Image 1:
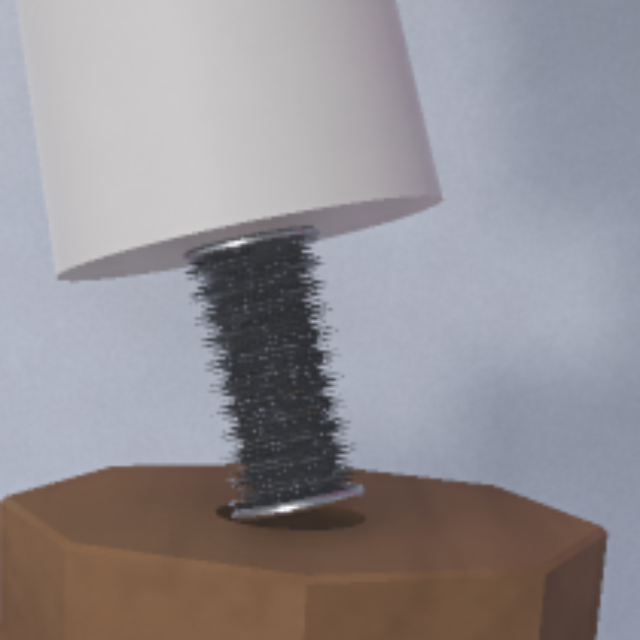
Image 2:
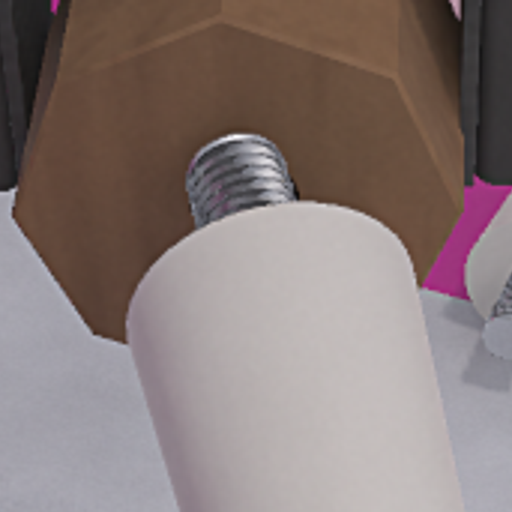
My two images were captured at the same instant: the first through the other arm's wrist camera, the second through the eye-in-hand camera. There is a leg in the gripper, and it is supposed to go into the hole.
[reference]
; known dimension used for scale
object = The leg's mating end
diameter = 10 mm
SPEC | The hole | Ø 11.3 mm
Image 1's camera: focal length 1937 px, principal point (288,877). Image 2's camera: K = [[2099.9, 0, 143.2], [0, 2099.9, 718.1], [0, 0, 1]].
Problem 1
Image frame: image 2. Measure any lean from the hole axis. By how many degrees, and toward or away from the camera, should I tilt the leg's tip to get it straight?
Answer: 6 degrees, away from the camera.

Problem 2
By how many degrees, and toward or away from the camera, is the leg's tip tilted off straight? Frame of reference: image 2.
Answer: 6 degrees, toward the camera.

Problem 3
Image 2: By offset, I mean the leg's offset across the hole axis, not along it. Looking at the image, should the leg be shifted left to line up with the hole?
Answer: No

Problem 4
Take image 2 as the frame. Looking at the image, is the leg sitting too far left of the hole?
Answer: Yes

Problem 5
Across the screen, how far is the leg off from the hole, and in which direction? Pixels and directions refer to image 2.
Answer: 1 mm to the left

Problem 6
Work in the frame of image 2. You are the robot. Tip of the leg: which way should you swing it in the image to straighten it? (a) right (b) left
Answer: a

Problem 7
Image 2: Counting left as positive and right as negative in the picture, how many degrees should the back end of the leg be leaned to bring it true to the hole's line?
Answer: 15°

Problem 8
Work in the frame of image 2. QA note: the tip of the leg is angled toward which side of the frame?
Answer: Left

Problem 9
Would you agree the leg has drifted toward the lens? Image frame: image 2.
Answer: Yes
